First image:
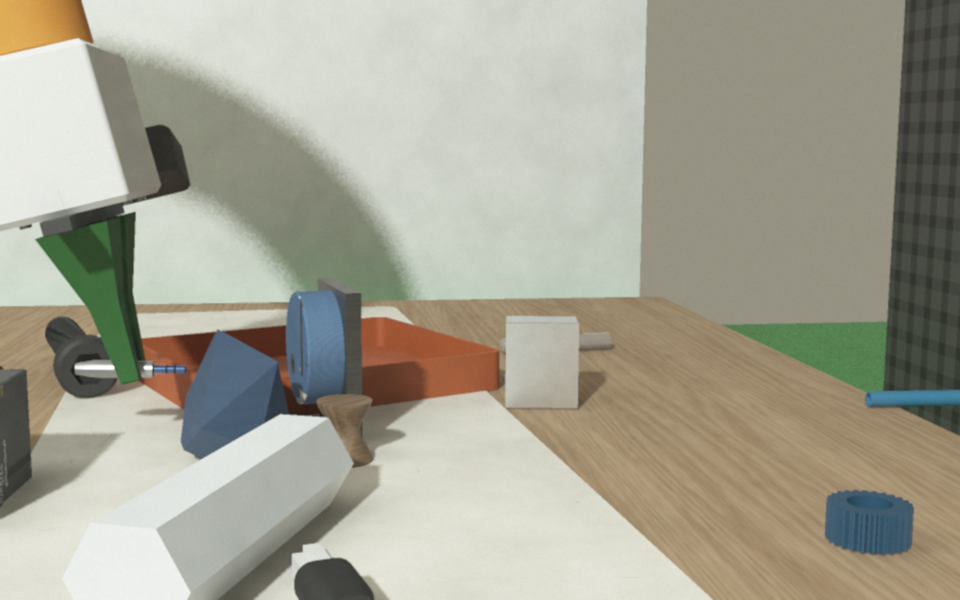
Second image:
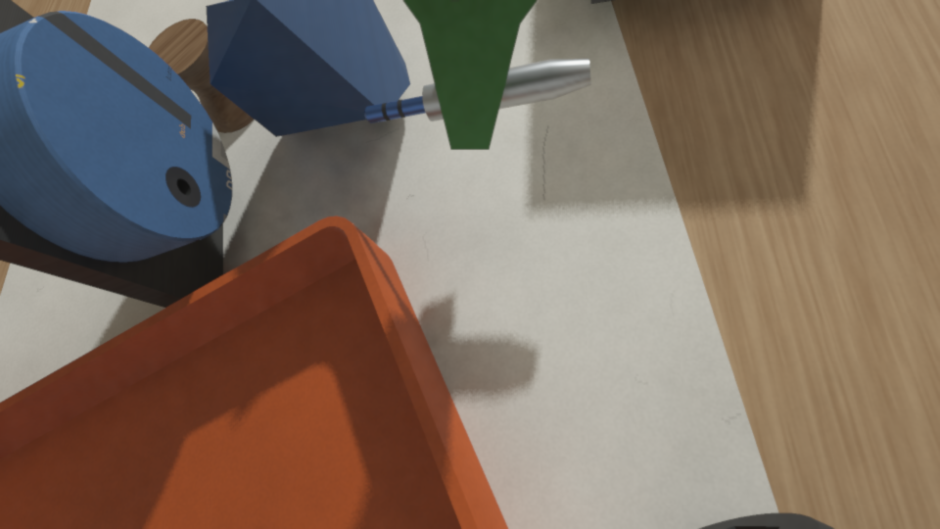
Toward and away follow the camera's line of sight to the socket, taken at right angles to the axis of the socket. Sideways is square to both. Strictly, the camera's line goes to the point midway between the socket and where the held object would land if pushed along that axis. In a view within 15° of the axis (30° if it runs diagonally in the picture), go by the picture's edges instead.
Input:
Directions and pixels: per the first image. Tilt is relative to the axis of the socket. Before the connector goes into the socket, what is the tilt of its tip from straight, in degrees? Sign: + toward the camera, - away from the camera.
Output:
+12.9°

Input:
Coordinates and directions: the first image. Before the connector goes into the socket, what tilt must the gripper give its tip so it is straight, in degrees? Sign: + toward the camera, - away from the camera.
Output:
-12.9°

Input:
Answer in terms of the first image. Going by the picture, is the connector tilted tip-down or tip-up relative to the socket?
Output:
tip-down
